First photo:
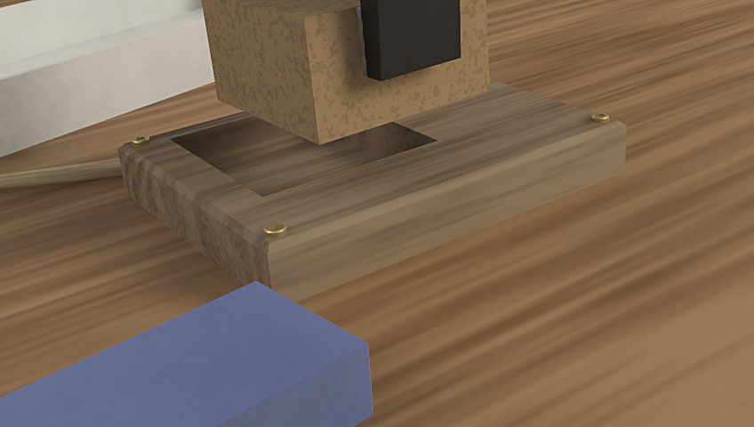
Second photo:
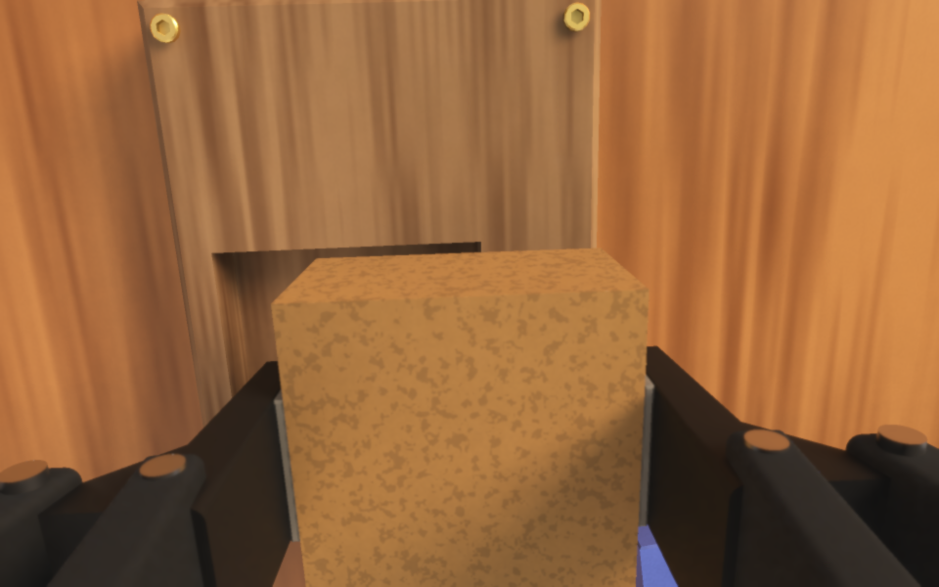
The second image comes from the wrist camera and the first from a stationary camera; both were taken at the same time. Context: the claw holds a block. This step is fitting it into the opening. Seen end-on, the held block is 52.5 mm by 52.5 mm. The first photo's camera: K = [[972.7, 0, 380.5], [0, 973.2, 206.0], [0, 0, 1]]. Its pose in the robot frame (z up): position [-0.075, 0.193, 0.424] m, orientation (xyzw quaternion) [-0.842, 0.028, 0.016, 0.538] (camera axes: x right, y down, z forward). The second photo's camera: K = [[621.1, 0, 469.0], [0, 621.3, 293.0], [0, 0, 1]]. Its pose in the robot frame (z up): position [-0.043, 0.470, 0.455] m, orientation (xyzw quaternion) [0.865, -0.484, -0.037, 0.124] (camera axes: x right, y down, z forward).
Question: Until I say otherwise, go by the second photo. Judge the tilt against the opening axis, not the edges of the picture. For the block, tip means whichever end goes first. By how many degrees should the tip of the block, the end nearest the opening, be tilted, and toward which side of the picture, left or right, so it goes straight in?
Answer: 2° to the left

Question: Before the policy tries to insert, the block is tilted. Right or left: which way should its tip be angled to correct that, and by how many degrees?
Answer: Left, 2 degrees

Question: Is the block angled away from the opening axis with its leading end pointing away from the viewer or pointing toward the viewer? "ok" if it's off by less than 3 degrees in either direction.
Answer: ok

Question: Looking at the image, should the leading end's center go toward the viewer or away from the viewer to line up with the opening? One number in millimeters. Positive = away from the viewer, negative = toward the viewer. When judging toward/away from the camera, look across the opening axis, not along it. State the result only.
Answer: 7.1

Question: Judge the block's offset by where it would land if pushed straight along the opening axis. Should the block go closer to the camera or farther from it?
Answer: Farther

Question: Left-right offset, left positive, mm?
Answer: -22.3 mm

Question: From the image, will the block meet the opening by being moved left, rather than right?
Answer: Yes
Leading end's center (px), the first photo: (350, 95)
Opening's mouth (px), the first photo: (300, 139)
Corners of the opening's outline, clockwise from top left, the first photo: (169, 138), (329, 95), (438, 140), (262, 197)
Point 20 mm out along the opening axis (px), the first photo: (293, 73)
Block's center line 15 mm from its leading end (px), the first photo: (344, 39)
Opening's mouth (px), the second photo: (358, 372)
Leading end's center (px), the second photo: (464, 384)
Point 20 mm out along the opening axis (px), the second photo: (345, 411)
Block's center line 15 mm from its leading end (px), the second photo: (465, 420)
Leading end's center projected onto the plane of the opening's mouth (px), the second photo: (460, 352)
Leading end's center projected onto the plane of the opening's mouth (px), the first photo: (354, 158)

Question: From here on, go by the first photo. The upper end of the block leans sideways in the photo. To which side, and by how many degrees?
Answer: Left, 2°

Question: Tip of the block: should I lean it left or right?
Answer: Left.
